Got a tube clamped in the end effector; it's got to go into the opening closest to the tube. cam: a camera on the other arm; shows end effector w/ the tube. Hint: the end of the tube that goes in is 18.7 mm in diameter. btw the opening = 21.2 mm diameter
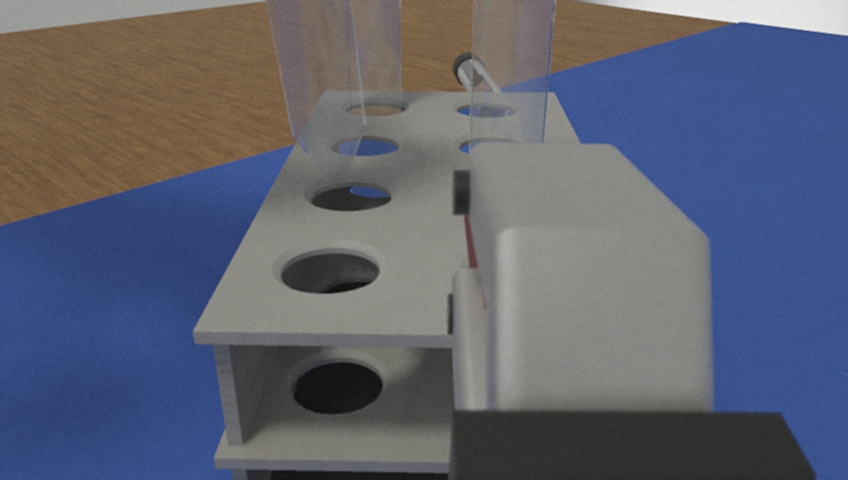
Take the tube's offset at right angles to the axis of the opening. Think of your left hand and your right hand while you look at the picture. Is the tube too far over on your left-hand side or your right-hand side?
It's too far over on the left-hand side.
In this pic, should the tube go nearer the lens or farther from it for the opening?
Nearer
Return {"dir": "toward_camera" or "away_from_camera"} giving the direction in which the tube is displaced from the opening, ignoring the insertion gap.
{"dir": "away_from_camera"}
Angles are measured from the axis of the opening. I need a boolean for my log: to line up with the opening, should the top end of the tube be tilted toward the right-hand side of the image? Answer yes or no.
yes
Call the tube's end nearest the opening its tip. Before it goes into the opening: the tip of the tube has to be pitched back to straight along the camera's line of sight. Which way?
Toward the lens
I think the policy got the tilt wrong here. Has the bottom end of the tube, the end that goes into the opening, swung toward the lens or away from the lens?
away
